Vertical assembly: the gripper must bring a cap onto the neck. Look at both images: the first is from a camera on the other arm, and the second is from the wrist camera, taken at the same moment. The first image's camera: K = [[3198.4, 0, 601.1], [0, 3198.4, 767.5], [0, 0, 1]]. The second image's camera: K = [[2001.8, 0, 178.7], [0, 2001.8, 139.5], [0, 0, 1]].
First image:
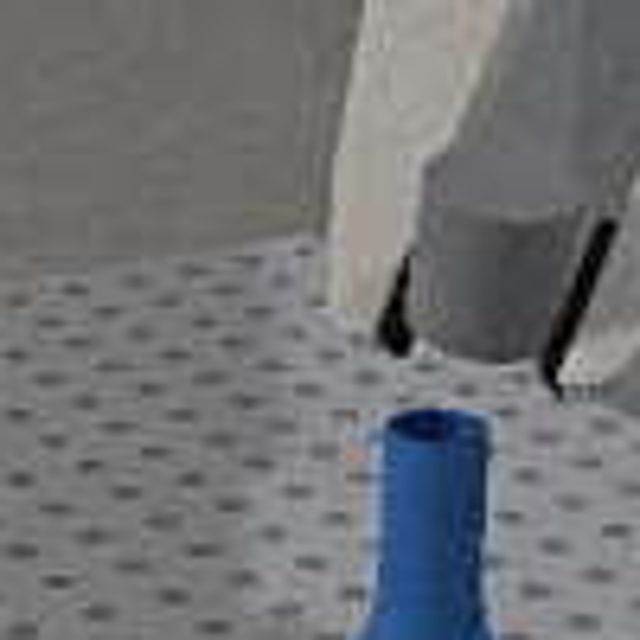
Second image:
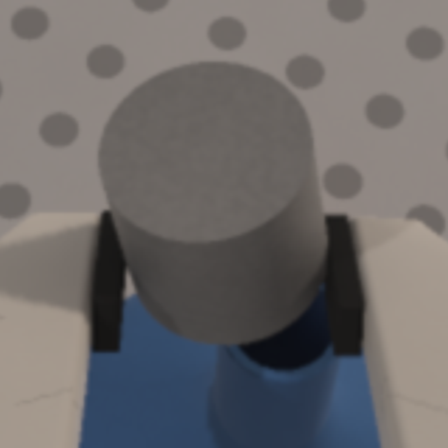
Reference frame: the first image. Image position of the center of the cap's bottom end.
[483, 323]
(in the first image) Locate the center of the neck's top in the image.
[436, 426]
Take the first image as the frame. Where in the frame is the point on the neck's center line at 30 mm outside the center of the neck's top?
[449, 141]
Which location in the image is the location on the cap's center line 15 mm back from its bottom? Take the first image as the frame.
[502, 189]
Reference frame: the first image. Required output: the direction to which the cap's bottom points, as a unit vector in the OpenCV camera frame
[-0.14, 0.78, 0.60]
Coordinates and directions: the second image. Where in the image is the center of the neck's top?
[282, 321]
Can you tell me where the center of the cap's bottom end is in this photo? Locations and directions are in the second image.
[229, 258]
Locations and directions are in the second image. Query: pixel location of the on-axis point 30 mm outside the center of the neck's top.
[304, 162]
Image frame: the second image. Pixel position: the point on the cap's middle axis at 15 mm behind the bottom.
[206, 154]
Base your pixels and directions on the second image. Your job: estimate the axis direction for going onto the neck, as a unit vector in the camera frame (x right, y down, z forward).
[0.00, 0.46, 0.89]
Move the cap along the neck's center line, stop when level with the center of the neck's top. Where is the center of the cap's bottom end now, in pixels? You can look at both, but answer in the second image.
[225, 317]
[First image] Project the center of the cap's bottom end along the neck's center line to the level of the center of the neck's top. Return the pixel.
[478, 437]
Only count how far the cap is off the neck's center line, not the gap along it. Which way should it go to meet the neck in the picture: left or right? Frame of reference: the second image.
Right
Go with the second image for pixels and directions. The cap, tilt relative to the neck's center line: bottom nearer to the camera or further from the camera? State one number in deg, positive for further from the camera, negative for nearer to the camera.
-6
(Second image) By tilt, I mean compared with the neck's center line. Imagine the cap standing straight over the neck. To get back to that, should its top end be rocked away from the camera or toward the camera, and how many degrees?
Toward the camera, 6 degrees.
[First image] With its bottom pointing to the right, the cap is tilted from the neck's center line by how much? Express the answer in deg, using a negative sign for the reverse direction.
-4
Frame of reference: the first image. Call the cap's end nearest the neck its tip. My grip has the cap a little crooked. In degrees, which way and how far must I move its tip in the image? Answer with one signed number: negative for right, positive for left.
-4°
